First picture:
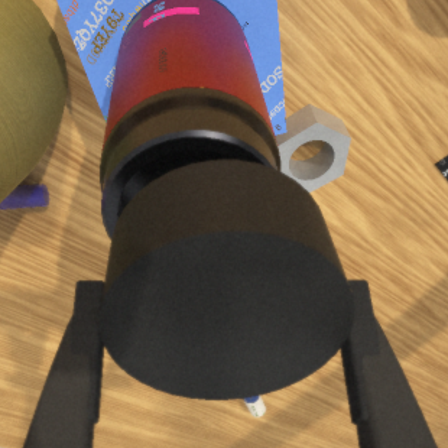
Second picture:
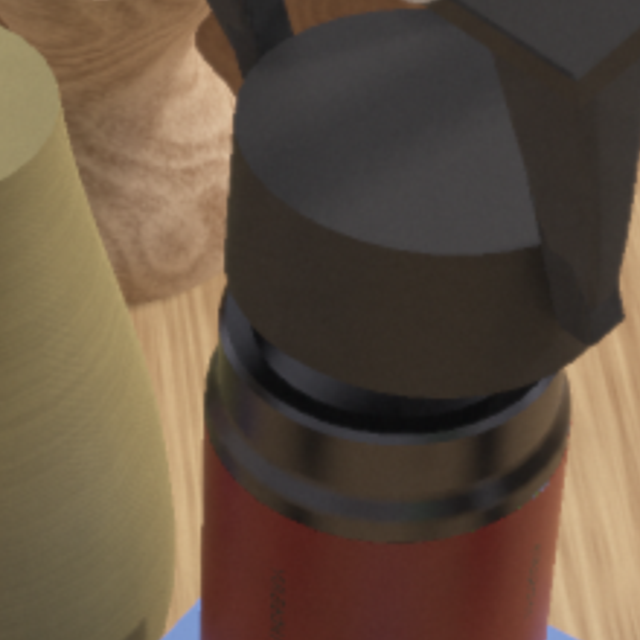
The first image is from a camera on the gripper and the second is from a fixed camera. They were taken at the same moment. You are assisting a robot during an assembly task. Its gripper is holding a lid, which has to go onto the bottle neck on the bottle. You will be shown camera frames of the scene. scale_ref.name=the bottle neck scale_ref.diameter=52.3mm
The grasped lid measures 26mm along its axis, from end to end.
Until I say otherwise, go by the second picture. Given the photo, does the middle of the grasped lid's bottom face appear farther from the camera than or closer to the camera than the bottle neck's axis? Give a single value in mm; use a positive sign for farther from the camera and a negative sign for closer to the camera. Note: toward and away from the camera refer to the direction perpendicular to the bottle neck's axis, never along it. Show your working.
The second picture: leading end at (419, 269), bottle neck at (392, 316)
The first picture: leading end at (217, 258), bottle neck at (192, 218)
Let g be the gap along the axis, d the offset away from the second picture's camera, and s the offset to the right in the second picture
s ≈ 3.5 mm
In the second picture it looks 7.1 mm out along the axis: 0.72 g + 0.69 d = 7.1
In the first picture it looks 11.0 mm out along the axis: 0.63 g - 0.6 d - 0.5 s = 11.0
Solving: g = 15.1 mm, d = -5.4 mm
Answer: -5.4
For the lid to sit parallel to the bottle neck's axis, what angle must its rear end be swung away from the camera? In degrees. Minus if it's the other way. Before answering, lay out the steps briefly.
Leading end at (419, 269)
20 mm back along its center line: (431, 161)
If it were straight, that would be at (426, 166)
The difference has a component of 5.6 px farther from the camera
At about 4.61 px/mm, that's 5.6 / 4.61 = 1.2 mm
Its rear end leans asin(1.2 / 20) = 3° that way, so its leading end points closer to the camera
Answer: -3
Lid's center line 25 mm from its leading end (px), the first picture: (223, 328)
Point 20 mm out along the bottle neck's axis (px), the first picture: (194, 267)
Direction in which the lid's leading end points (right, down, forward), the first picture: [0.01, -0.74, 0.68]
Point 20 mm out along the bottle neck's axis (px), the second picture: (398, 217)
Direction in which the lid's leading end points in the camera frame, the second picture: [0.01, 0.78, 0.63]
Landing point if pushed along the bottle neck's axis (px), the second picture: (414, 343)
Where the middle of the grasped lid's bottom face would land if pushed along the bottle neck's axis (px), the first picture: (213, 222)
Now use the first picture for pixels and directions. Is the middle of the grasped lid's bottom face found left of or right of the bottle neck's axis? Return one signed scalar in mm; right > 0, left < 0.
6.1
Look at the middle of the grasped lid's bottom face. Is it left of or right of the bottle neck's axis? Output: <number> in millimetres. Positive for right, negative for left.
6.1
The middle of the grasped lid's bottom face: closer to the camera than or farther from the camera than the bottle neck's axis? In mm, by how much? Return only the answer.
Farther, 2.2 mm
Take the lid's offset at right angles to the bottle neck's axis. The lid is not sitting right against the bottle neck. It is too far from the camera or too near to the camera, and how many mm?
Too far from the camera, by 2.2 mm.
